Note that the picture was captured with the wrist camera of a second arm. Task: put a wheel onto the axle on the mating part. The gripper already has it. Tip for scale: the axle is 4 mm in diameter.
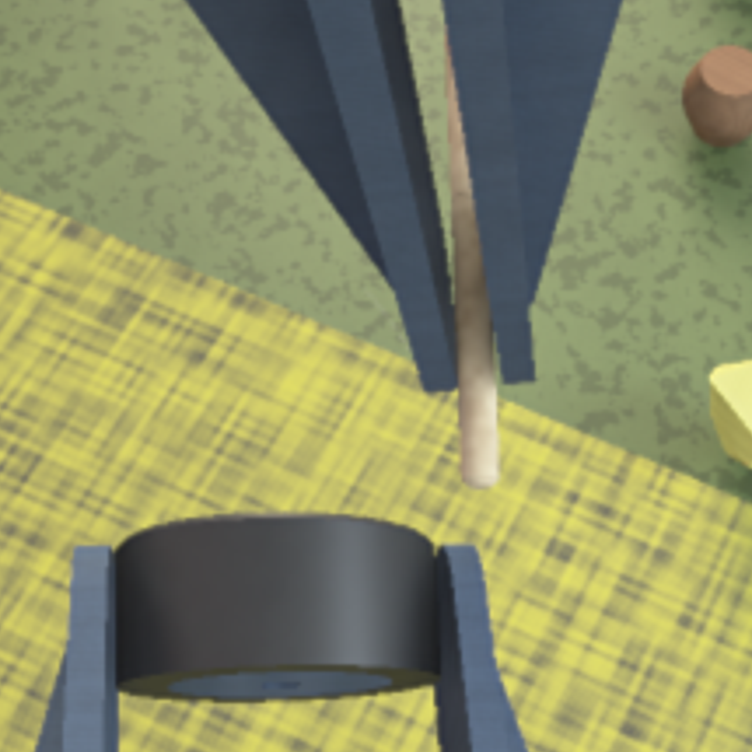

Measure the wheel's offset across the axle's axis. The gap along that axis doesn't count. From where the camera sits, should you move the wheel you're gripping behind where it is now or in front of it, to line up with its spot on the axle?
In front
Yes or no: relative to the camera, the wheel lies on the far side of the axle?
Yes
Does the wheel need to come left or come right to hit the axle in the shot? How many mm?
Right, 22.3 mm
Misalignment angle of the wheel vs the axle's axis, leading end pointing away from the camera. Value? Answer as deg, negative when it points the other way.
2.5
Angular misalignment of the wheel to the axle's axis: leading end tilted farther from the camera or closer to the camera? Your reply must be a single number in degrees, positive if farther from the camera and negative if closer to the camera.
2.5
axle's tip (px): (480, 486)
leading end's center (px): (277, 546)
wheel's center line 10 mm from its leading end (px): (280, 632)
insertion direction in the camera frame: [-0.04, -0.99, 0.09]
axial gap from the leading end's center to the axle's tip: 3.2 mm
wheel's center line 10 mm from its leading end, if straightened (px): (280, 633)
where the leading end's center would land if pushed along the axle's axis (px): (277, 518)
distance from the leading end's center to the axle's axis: 27.3 mm
